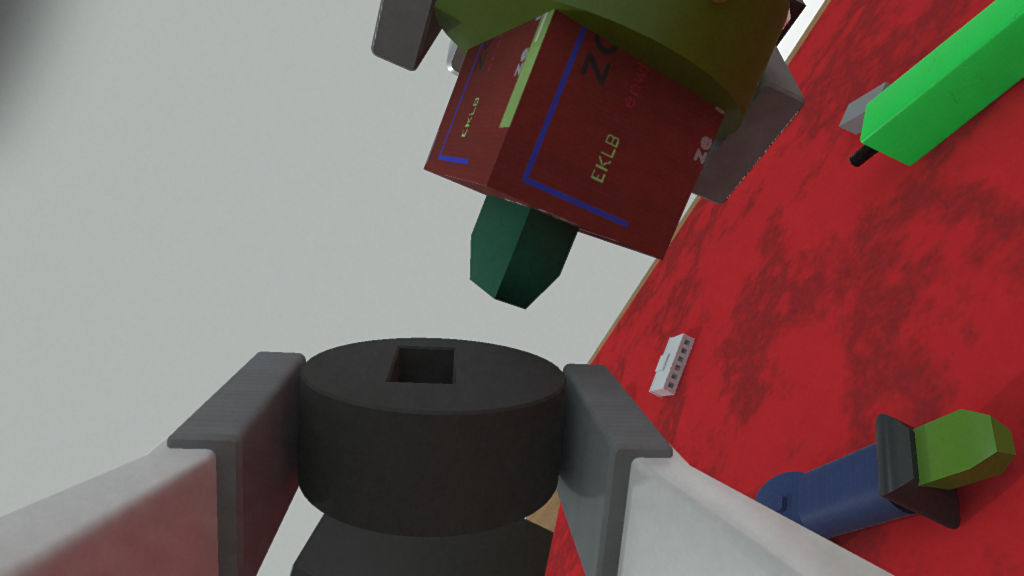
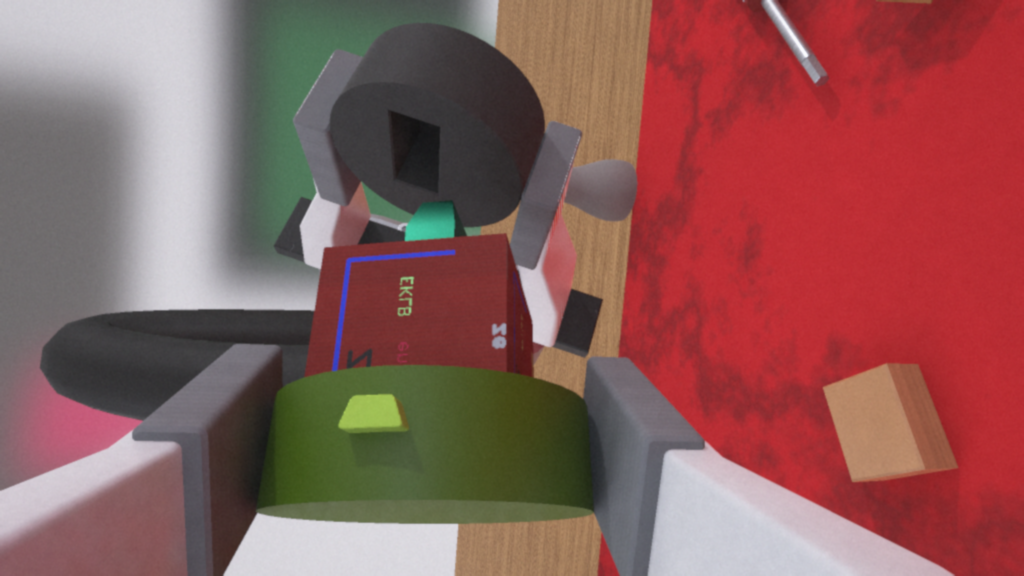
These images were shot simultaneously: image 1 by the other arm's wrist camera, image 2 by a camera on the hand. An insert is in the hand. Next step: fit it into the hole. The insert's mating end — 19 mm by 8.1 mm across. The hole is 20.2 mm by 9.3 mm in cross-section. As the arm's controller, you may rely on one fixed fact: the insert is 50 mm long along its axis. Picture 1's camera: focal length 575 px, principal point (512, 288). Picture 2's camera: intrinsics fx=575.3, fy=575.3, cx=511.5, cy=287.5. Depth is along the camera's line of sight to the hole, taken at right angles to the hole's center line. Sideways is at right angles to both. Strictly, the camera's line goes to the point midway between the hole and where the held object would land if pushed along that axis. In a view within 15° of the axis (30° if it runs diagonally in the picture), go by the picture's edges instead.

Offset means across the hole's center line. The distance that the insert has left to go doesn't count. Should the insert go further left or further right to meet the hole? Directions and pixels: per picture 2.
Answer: left

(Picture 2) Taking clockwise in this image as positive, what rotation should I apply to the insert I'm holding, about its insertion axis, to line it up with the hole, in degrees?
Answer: +16°

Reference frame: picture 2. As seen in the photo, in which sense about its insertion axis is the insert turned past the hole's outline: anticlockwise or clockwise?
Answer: anticlockwise

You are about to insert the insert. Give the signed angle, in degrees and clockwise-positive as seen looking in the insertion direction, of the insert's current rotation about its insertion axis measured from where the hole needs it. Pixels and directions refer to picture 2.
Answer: -16°

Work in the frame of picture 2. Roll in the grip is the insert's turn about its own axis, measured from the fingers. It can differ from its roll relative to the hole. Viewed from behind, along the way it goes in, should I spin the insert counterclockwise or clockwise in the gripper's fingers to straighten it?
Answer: clockwise

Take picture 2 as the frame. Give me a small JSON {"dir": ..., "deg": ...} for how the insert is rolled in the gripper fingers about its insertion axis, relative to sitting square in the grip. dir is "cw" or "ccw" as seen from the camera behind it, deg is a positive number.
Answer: {"dir": "ccw", "deg": 16}

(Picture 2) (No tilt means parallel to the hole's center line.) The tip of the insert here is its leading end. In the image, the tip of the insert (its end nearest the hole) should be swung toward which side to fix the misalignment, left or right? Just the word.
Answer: right
